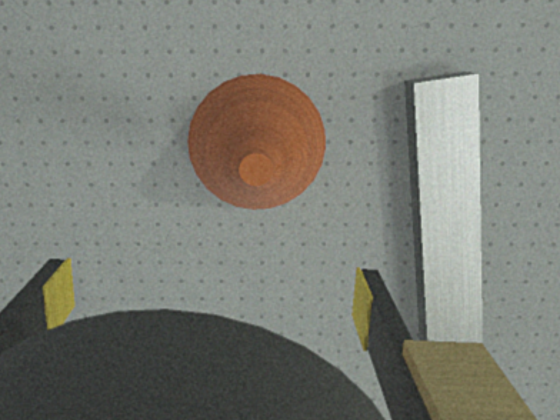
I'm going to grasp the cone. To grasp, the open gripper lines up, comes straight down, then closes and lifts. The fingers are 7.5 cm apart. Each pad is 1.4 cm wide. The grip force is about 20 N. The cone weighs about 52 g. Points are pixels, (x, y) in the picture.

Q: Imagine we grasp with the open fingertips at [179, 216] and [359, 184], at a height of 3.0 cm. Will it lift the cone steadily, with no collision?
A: No
